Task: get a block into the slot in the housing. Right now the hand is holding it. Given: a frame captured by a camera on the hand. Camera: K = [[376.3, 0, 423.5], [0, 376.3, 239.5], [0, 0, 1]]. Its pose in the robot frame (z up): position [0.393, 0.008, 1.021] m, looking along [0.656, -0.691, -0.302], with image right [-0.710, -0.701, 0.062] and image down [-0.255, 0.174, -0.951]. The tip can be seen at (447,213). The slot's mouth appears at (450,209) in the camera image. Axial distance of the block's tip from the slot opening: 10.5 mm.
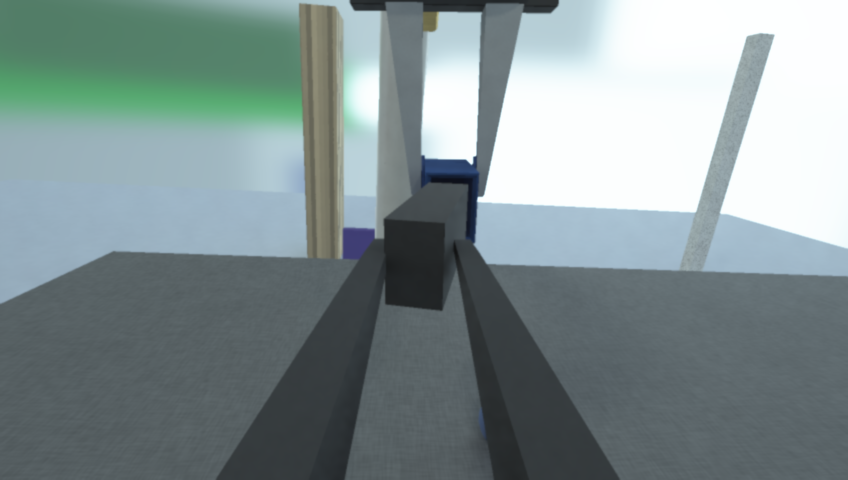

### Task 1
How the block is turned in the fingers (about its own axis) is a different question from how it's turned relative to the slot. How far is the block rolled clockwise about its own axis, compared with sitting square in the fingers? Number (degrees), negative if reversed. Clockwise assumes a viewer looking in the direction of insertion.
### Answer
0
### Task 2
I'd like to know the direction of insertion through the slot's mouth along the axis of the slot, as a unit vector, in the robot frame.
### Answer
[0.70, -0.71, 0.02]
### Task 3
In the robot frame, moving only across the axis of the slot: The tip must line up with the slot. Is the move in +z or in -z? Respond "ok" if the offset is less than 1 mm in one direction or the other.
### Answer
ok
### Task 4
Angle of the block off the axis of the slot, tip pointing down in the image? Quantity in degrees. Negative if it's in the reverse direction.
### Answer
1
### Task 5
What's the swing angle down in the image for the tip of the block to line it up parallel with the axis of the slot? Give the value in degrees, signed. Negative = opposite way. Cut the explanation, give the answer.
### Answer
-1
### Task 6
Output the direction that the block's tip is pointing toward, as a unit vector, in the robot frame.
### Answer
[0.54, -0.84, 0.01]
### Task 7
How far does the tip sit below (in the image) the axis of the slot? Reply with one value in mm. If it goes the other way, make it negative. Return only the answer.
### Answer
-0.1
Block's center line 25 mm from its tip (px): (440,224)
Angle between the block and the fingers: 12°
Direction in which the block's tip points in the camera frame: [0.20, -0.30, 0.93]
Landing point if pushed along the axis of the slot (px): (446,208)
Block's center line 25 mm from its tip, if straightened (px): (450,225)
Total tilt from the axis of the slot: 12°
